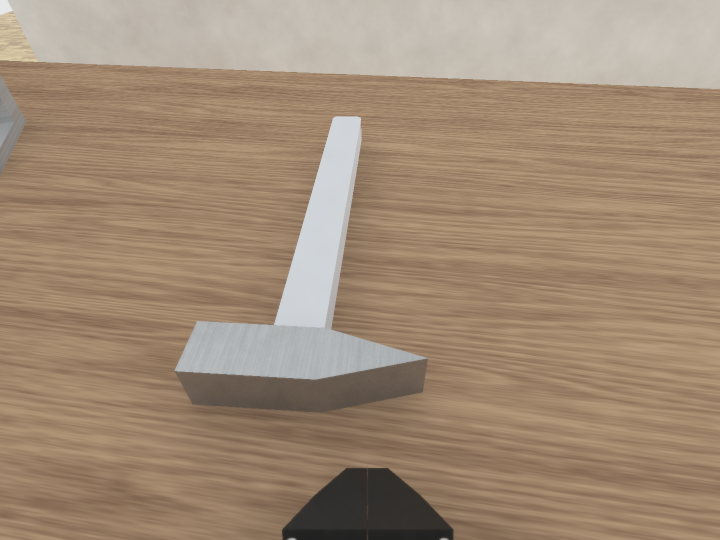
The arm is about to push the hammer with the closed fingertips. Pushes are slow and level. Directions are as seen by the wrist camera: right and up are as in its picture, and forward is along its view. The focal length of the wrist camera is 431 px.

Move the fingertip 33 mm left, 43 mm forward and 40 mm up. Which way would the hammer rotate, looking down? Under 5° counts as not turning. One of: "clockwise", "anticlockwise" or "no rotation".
no rotation
